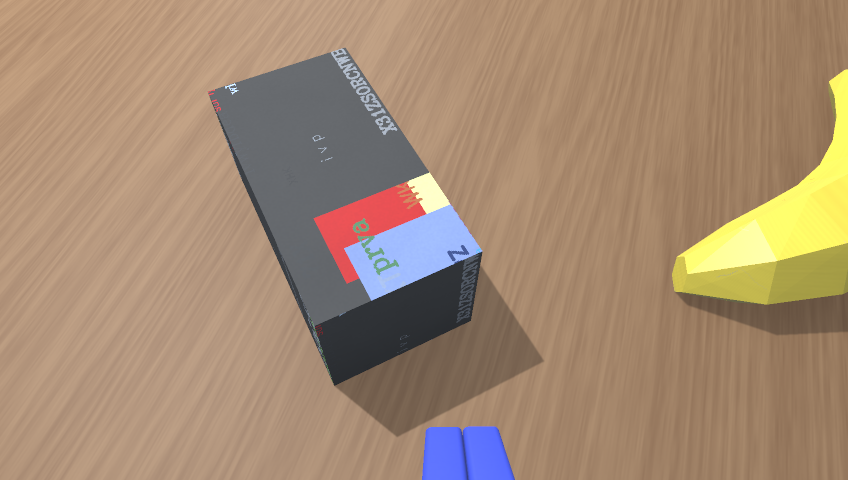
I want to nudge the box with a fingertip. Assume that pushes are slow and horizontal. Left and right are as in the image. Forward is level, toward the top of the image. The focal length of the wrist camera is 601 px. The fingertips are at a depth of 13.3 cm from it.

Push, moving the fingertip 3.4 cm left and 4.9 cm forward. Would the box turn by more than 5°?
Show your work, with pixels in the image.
The push goes from (461, 462) to (327, 270).
In the image, it goes mostly up.
The center of mass is at (340, 207). Projected to the push's height, it's at (337, 193).
The push's line passes left of the center of mass.
Pushing up, left of the center of mass, turns it clockwise.
Answer: Yes.

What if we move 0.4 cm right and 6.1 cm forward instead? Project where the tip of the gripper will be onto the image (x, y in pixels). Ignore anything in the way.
(468, 233)

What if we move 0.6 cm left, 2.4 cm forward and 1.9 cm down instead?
(431, 385)

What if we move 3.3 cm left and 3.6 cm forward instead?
(325, 316)
